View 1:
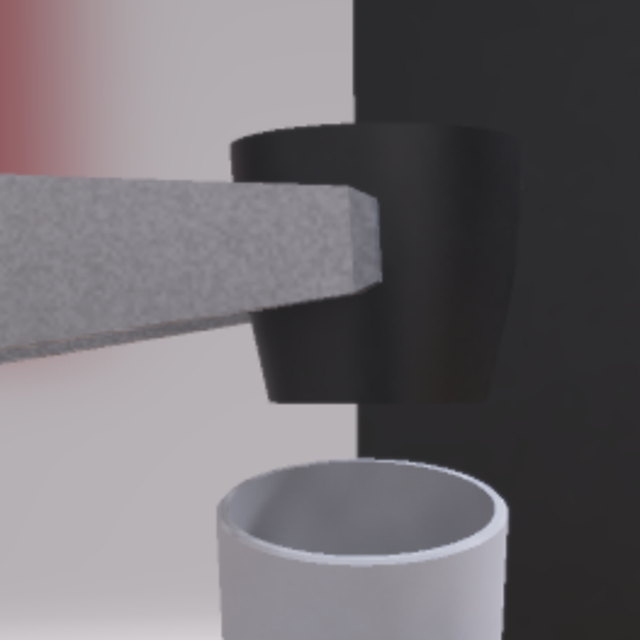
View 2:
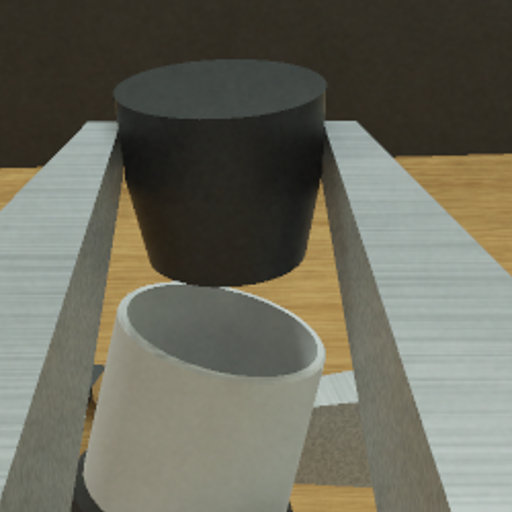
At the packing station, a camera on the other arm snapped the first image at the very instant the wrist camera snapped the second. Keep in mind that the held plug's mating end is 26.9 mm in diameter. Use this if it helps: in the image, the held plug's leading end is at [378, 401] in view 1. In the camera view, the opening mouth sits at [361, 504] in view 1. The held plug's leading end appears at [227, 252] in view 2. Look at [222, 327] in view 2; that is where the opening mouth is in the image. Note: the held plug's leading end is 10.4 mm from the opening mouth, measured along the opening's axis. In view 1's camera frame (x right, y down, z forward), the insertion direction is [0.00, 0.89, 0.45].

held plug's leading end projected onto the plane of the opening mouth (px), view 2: [211, 320]
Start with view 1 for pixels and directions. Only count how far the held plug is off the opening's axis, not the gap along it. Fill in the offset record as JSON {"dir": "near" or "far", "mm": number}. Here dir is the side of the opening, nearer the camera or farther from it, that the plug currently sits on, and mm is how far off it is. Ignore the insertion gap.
{"dir": "far", "mm": 1.4}
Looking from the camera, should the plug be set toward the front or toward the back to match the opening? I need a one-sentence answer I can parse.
It should be set toward the front.
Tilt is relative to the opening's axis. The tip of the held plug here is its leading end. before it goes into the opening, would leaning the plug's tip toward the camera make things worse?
yes
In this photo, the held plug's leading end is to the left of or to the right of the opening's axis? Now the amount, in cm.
0.16 cm right
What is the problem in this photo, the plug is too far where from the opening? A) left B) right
B
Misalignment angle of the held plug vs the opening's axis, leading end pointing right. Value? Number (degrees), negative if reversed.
0.4
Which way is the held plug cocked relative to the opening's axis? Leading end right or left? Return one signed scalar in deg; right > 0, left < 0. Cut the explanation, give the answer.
0.4
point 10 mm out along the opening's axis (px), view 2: [238, 261]
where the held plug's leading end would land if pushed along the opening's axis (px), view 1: [377, 500]
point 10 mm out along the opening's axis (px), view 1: [361, 409]
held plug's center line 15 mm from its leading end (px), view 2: [222, 150]
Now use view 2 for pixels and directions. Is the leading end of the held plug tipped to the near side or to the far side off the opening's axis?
far side
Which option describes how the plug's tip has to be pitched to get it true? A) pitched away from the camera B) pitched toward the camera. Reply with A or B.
B
